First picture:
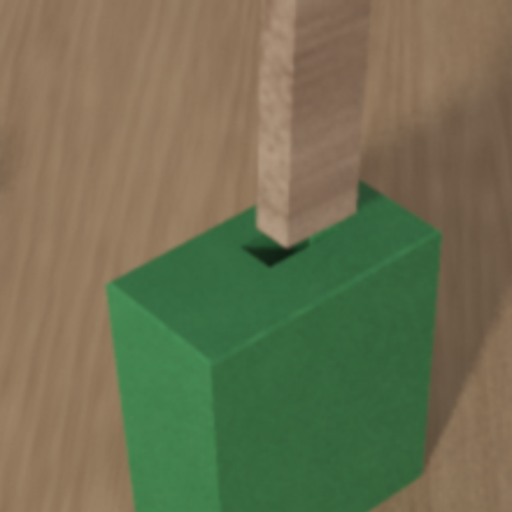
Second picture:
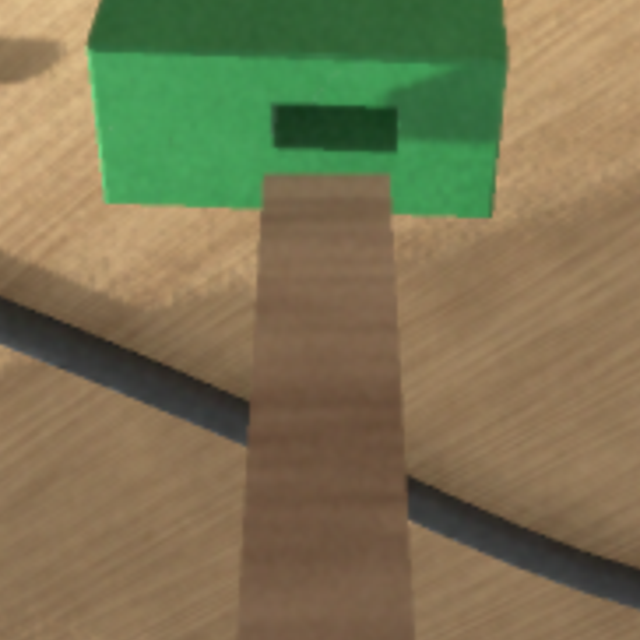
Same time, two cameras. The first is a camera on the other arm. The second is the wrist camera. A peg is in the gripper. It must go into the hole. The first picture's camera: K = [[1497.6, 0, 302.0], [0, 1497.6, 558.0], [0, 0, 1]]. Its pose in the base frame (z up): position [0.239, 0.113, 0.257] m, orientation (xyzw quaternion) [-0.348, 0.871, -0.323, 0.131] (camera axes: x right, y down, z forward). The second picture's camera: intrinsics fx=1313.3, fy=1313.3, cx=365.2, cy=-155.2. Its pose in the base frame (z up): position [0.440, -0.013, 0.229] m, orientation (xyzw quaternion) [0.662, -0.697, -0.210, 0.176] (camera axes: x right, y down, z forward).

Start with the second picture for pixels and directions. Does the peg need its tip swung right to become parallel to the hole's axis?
yes
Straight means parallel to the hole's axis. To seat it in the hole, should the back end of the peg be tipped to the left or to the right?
left
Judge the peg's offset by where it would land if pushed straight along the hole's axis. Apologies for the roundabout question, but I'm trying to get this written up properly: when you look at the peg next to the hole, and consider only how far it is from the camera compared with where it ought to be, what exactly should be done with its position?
Move it closer to the camera
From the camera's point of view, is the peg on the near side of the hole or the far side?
The far side.
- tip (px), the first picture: (306, 220)
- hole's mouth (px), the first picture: (290, 237)
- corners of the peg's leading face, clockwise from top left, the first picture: (257, 227), (325, 193), (355, 212), (286, 247)
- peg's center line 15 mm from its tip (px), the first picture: (311, 113)
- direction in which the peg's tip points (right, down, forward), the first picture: [-0.04, 0.68, 0.73]
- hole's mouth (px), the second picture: (334, 128)
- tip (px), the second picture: (326, 195)
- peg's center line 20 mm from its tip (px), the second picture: (326, 379)
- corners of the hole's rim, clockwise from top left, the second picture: (270, 102), (399, 107), (397, 153), (271, 148)
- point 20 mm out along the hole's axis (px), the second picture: (322, 297)
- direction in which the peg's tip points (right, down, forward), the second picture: [-0.02, -0.53, 0.85]
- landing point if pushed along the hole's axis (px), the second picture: (329, 156)
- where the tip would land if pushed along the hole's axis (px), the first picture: (306, 252)
